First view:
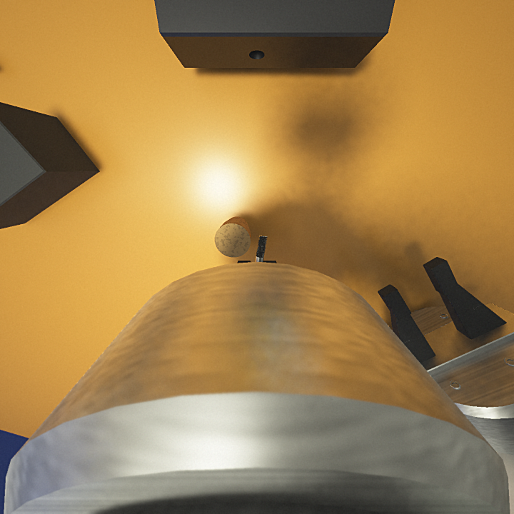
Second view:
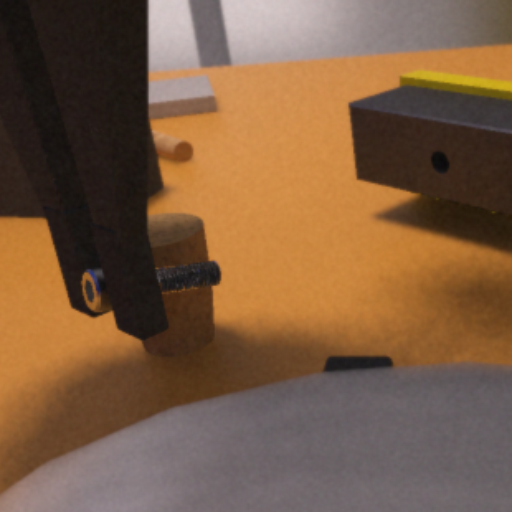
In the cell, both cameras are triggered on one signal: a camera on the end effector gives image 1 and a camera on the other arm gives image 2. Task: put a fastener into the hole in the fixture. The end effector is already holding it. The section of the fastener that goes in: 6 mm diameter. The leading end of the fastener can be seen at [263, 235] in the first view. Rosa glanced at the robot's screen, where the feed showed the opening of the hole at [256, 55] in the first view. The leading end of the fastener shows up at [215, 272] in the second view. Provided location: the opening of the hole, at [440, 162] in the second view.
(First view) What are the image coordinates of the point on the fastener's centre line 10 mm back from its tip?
[261, 250]

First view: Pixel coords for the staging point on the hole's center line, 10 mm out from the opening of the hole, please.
[256, 84]

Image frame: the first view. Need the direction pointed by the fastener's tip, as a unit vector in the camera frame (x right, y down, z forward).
[0.16, -0.96, -0.25]

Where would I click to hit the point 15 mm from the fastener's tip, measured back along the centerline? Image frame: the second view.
[153, 281]

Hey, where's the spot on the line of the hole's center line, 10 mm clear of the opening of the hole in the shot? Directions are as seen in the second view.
[417, 171]

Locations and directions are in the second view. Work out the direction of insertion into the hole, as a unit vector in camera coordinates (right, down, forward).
[0.62, -0.40, 0.67]

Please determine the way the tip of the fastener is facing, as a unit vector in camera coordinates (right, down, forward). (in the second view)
[0.74, -0.18, 0.65]

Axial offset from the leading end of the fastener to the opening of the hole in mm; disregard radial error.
86.1 mm

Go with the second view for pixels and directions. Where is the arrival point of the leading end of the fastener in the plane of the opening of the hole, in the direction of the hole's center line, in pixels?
[451, 170]

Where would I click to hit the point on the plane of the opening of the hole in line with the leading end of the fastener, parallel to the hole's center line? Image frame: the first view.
[266, 57]

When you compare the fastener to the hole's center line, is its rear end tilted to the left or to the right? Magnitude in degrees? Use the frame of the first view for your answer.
left, 9°

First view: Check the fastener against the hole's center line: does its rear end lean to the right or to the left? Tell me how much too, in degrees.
left, 9°

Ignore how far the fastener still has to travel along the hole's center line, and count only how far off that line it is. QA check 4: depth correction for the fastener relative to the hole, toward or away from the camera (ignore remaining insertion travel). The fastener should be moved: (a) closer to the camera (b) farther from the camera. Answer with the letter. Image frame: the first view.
a

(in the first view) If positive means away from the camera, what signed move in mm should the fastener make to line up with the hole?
-2.0 mm

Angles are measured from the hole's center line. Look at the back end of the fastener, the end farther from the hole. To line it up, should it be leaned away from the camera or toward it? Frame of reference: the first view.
Away

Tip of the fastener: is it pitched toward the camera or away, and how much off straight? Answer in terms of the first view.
Away, 11°

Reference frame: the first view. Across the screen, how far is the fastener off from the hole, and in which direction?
4.4 mm to the right
